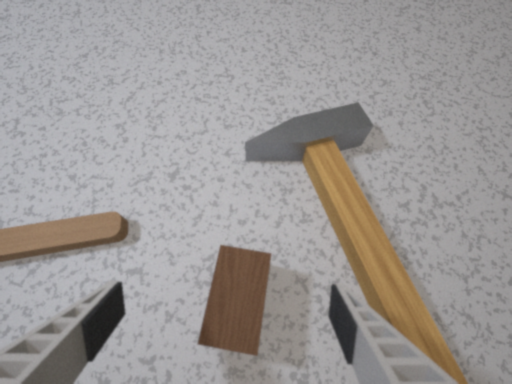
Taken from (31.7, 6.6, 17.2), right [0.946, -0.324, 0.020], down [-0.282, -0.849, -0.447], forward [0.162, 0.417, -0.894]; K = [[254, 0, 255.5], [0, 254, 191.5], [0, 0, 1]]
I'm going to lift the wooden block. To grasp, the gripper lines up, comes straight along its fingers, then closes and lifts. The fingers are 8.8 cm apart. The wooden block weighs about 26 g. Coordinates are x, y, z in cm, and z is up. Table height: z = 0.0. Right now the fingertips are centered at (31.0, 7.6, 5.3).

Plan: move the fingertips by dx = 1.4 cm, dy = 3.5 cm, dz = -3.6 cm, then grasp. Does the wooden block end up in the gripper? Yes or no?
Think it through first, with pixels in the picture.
Open fingertips: (167, 235) and (308, 238)
Their height above the table: 1.7 cm
Way in: clear.
The fingers overlap it by 2.5 cm from their tips.
Width at the pads: 2.9 cm
Once gripped, the pads press on it head-on.
Weight: about 26 g
Center of mass: (238, 297)
The pads can hold that.
Answer: Yes

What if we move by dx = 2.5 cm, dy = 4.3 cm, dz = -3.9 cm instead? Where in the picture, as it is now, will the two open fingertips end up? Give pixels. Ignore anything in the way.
(183, 221) and (318, 224)

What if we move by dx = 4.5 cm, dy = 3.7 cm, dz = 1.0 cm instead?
(203, 184) and (385, 188)

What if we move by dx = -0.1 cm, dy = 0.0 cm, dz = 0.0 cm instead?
(122, 298) and (327, 301)

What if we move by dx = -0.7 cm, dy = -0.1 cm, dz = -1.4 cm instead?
(121, 307) and (308, 309)

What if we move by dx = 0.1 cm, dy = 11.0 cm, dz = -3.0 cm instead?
(128, 143) and (251, 145)

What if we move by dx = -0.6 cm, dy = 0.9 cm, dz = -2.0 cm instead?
(127, 287) and (299, 290)

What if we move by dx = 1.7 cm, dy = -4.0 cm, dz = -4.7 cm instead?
(204, 368) and (366, 370)
